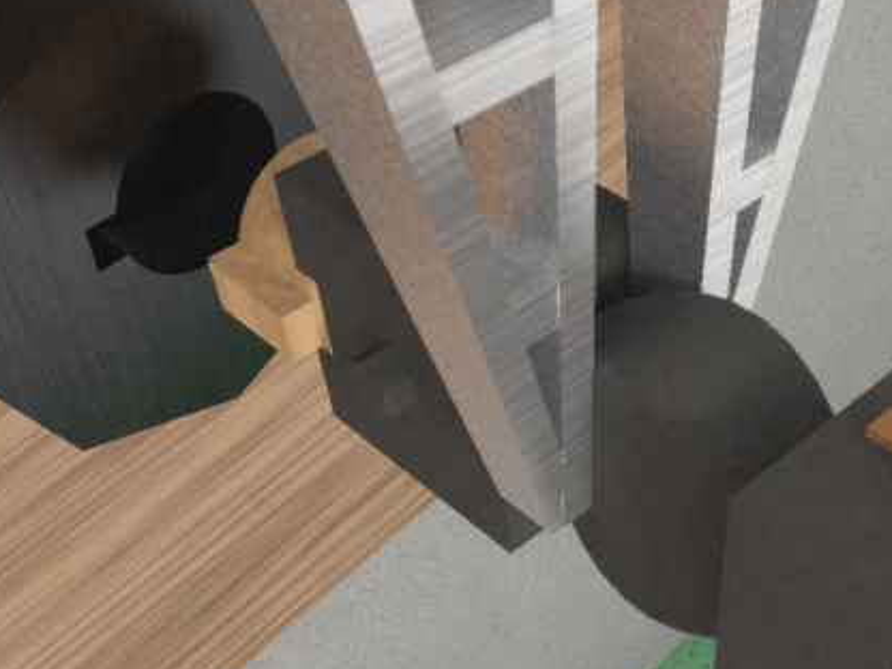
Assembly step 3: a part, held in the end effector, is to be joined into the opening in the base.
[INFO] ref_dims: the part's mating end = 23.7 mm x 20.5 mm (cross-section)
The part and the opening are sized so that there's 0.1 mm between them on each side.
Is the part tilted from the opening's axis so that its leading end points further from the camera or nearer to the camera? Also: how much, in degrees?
Further, 12°
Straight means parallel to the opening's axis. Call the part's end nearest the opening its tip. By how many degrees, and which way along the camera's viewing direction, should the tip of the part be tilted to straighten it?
12° toward the camera
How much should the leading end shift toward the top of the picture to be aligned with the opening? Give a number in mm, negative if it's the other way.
-4.4
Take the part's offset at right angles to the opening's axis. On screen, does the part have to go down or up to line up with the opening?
Down
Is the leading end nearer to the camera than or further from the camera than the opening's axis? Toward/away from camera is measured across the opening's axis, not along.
Further
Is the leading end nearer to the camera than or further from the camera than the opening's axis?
Further
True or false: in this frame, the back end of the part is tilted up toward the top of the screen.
True
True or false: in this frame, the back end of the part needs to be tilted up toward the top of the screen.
False
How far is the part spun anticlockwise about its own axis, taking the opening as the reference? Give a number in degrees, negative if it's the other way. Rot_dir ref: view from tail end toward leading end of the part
-1
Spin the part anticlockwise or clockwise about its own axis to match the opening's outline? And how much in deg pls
Anticlockwise, 1°
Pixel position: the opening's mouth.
(200, 186)
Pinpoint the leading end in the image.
(320, 223)
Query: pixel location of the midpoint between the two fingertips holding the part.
(614, 451)
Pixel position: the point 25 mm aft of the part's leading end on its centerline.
(479, 330)
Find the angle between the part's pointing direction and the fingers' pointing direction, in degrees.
90°
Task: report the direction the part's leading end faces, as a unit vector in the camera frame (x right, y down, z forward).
[-0.70, -0.54, 0.47]
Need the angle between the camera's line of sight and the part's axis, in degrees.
43°
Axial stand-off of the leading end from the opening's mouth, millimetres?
12.2 mm
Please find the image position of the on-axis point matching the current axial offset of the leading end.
(281, 247)
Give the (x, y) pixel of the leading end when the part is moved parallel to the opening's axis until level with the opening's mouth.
(240, 164)
